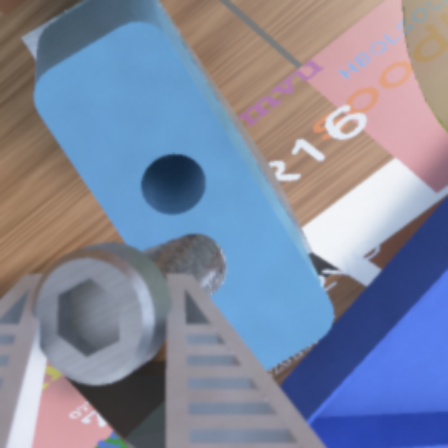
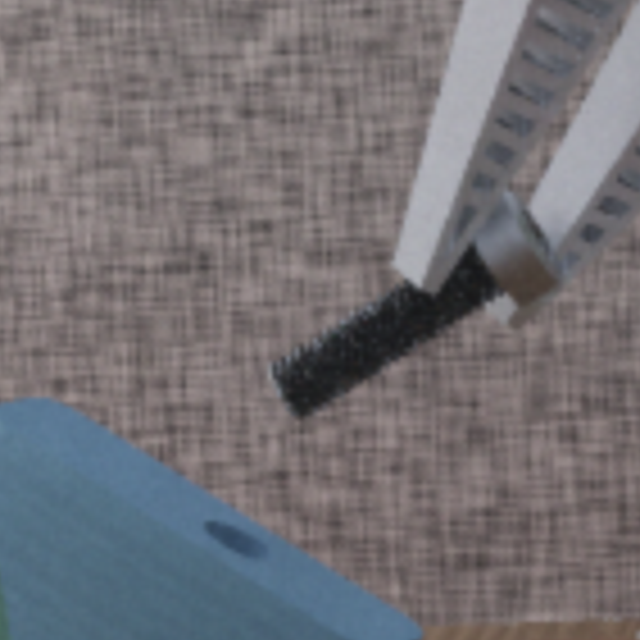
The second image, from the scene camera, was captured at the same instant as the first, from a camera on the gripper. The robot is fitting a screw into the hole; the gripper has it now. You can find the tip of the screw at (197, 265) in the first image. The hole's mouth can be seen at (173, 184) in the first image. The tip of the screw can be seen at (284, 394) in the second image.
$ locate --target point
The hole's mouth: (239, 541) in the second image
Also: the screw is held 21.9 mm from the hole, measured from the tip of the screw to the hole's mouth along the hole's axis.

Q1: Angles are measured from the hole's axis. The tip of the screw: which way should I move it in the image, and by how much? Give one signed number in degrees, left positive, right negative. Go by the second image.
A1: -31°
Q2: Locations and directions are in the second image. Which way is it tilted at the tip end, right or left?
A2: left
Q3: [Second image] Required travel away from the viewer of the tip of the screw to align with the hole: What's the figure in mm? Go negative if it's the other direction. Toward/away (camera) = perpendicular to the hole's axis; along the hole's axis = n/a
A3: -2
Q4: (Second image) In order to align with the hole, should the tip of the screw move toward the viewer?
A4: yes
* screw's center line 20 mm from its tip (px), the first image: (154, 285)
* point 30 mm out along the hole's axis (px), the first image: (194, 267)
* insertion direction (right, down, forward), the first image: [-0.10, -0.23, 0.97]
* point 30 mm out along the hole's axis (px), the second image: (330, 359)
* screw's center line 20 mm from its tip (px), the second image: (401, 320)
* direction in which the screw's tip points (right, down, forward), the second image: [-0.84, 0.50, 0.22]
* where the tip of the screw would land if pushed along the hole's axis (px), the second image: (219, 526)
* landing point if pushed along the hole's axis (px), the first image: (181, 205)
